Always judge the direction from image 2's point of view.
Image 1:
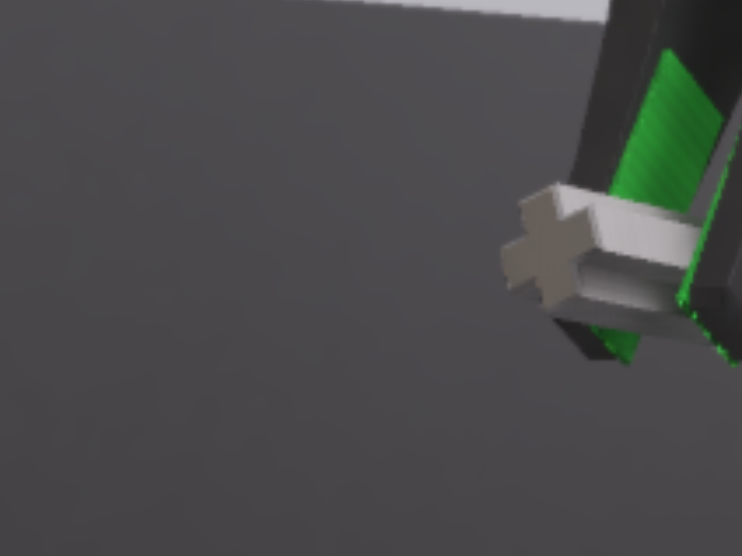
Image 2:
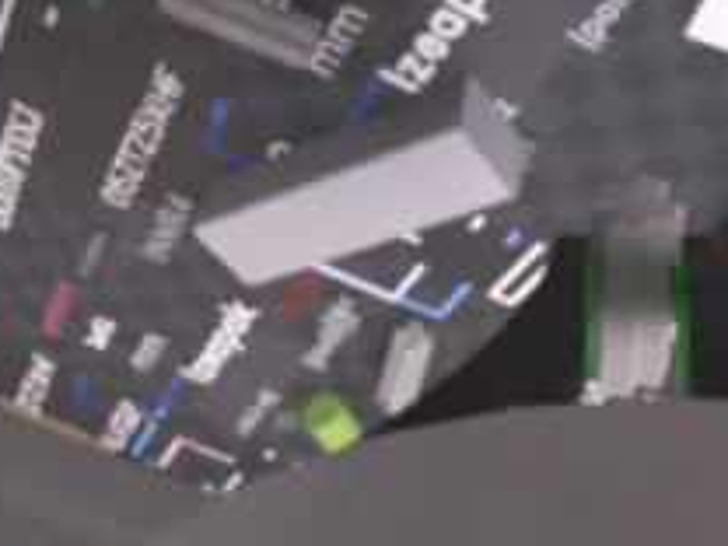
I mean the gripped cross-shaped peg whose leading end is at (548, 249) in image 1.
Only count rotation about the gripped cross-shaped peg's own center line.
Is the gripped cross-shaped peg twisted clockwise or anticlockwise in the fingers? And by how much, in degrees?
clockwise, 21 degrees
